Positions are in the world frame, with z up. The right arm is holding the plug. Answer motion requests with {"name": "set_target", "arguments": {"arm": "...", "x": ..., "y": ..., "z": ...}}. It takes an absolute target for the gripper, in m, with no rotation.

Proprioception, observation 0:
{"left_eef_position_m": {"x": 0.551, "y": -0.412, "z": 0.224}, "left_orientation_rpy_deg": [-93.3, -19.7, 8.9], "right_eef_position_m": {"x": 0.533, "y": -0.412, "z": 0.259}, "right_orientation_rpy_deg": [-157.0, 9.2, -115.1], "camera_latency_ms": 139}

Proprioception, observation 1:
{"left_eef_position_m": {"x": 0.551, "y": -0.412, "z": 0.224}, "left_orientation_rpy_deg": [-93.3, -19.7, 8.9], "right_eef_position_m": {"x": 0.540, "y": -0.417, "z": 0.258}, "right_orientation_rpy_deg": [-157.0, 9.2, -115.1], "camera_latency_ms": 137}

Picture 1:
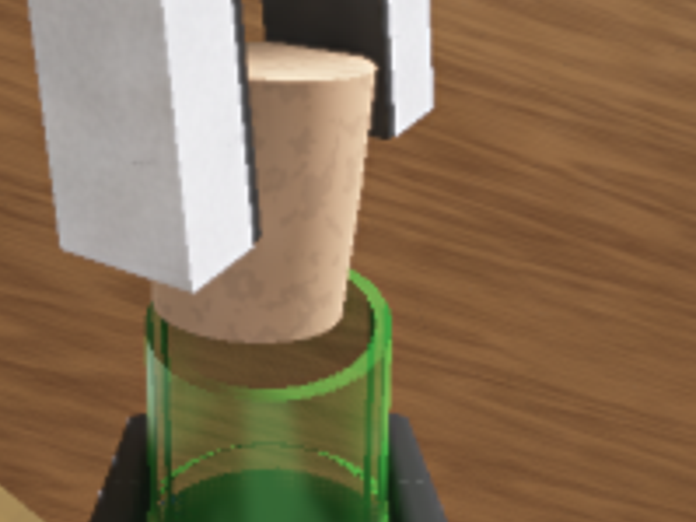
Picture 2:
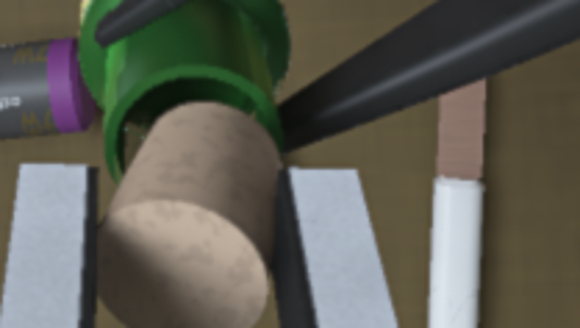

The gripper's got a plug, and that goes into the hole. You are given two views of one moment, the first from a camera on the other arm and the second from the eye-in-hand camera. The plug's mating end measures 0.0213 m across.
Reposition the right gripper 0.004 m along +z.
{"name": "set_target", "arguments": {"arm": "right", "x": 0.540, "y": -0.417, "z": 0.262}}
